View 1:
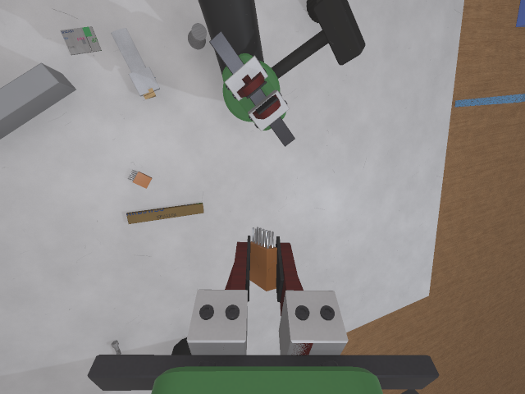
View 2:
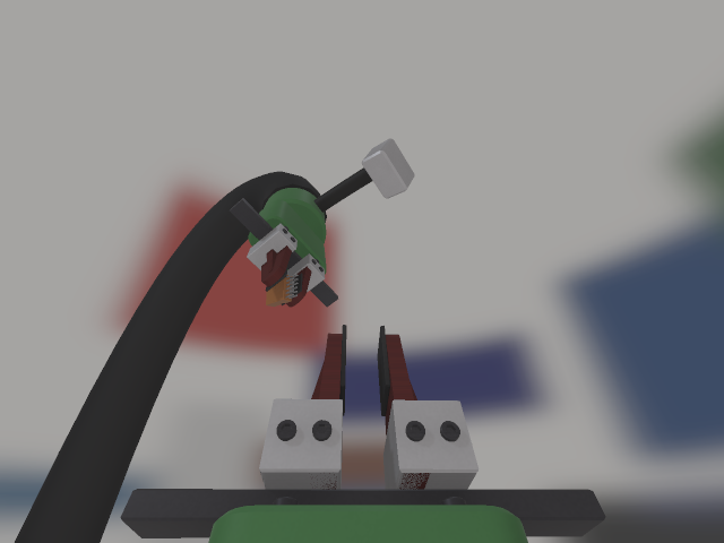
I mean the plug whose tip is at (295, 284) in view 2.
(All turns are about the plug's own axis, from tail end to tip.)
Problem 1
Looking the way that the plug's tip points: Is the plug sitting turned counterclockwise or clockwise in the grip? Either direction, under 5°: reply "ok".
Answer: Clockwise
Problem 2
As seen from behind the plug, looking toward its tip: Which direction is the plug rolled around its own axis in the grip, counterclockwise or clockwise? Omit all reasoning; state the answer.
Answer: Clockwise
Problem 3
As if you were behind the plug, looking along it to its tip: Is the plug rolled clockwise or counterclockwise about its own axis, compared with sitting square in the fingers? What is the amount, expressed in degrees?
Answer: 31° clockwise
